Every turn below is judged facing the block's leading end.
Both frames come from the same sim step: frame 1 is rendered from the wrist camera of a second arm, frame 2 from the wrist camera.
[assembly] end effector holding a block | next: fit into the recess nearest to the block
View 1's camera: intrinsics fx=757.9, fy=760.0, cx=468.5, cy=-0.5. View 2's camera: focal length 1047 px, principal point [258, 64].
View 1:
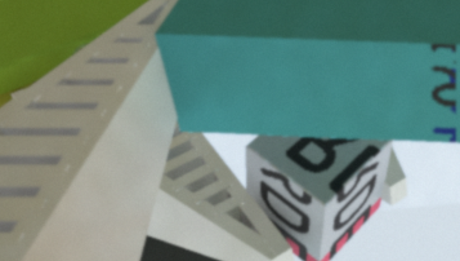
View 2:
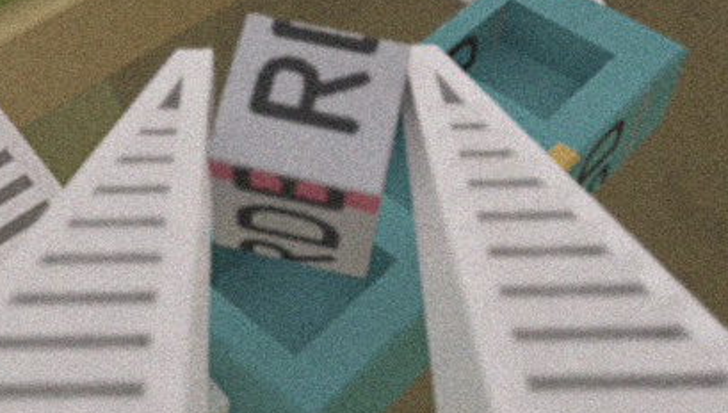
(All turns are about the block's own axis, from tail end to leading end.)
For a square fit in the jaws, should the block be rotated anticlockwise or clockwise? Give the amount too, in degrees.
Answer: clockwise, 15°
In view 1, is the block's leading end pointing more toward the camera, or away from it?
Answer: toward
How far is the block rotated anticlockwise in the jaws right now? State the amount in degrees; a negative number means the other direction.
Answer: 15
